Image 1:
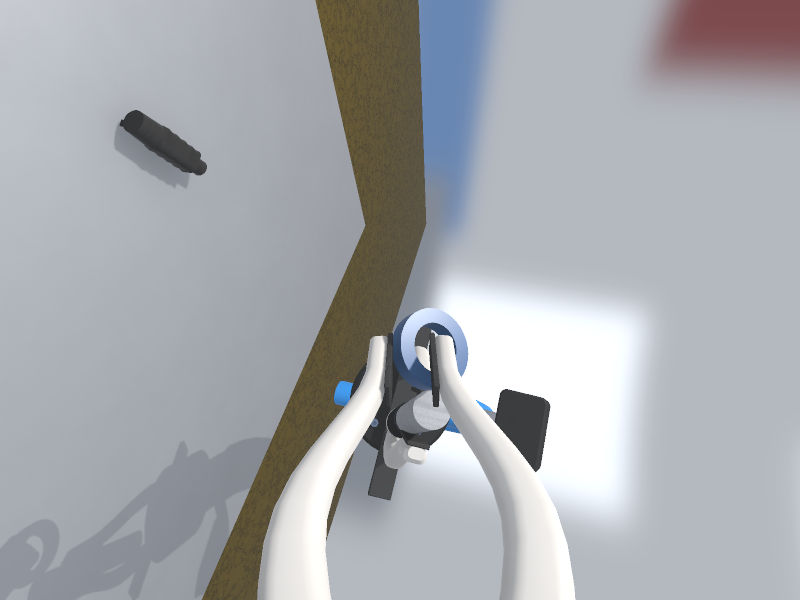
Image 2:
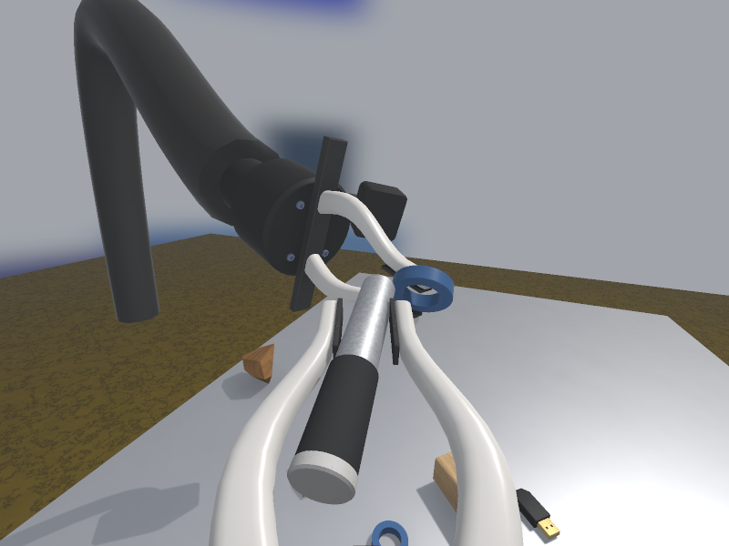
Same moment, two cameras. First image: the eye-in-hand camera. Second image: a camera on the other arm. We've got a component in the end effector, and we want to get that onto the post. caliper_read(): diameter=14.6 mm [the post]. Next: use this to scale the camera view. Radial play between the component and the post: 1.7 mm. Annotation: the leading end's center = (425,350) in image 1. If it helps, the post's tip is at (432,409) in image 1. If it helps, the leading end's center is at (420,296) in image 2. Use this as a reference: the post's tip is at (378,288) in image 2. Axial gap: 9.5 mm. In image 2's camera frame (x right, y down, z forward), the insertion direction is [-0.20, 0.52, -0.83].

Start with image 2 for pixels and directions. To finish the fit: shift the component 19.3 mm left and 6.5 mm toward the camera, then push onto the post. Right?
No. Swing the component's tail end 21 degrees away from the camera, pivoting on its leading end. Then make that move, and push it straight on.
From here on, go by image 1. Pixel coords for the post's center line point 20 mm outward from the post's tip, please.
(445,403)
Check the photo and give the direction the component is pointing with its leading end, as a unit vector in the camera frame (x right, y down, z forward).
[-0.49, 0.30, 0.82]
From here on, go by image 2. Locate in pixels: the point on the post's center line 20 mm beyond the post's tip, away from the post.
(385,265)
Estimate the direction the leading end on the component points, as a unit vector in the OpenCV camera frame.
[-0.23, 0.79, -0.58]
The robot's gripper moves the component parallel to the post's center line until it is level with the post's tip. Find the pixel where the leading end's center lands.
(419,308)
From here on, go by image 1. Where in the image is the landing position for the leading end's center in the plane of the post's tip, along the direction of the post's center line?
(420,356)
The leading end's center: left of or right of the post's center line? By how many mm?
4.0 mm left
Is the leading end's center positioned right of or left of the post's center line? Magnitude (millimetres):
4.0 mm left
